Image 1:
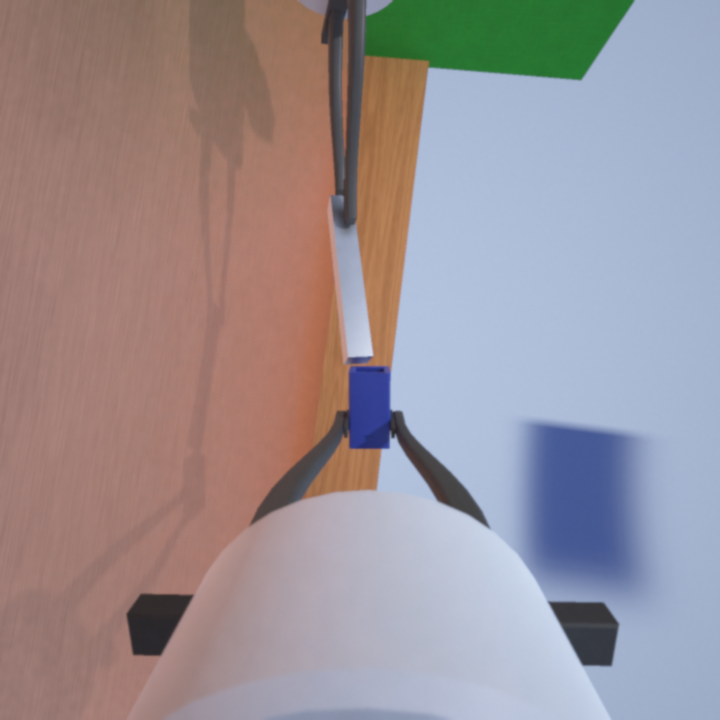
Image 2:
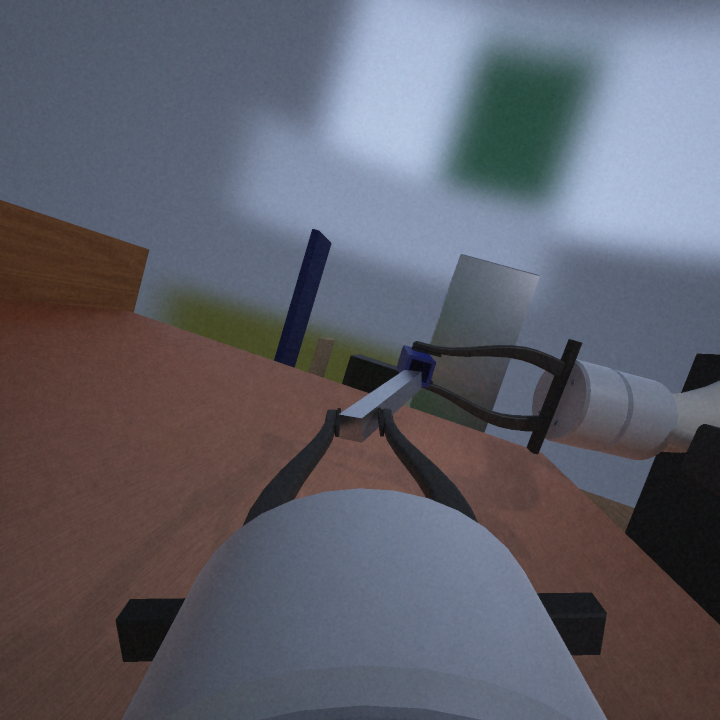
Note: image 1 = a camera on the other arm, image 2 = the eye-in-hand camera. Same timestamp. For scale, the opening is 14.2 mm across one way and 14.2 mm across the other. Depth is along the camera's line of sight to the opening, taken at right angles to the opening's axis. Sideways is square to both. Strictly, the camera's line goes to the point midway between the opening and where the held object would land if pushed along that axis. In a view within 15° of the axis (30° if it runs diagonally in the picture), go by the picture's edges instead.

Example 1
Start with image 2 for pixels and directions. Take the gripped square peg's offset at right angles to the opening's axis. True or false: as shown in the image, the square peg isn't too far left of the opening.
False

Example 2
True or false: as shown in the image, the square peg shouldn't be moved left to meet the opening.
True

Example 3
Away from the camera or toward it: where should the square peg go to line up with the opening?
Toward it

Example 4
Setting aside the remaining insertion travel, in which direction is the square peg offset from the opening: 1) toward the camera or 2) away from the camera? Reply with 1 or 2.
2

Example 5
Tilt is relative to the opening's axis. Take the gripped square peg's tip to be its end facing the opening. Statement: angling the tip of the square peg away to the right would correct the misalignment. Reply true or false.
false

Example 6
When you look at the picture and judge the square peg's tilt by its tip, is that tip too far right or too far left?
The tip is too far right.

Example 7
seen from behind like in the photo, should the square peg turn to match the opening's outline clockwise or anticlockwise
clockwise

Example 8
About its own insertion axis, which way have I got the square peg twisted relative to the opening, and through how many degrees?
Counterclockwise, through 16 degrees.
